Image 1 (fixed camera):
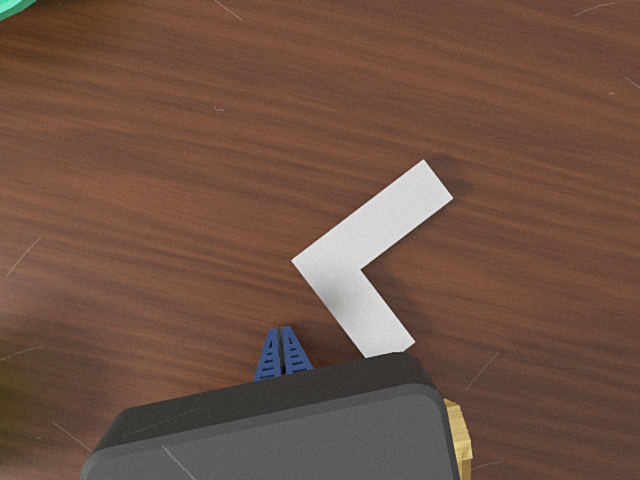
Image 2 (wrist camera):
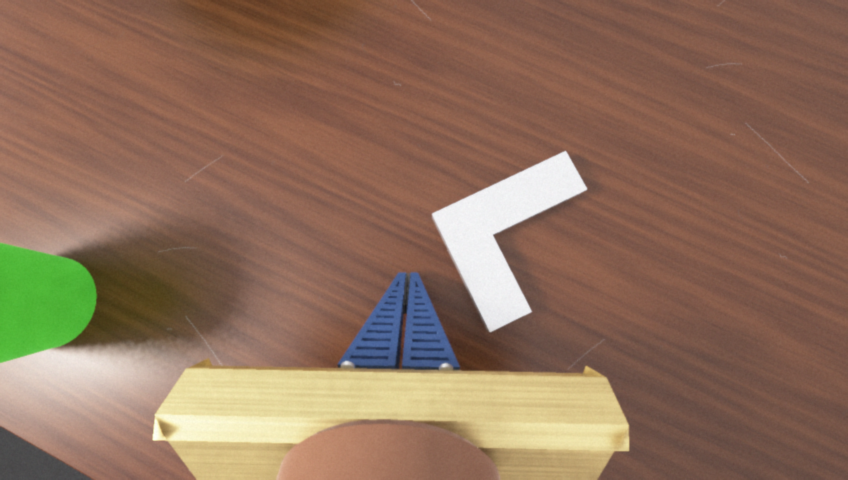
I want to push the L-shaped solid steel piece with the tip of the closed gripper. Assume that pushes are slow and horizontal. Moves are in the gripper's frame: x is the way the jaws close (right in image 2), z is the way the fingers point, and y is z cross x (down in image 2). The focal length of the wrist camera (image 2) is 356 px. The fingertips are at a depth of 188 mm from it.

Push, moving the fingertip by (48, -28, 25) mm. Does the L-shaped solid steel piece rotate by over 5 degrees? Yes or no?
Yes
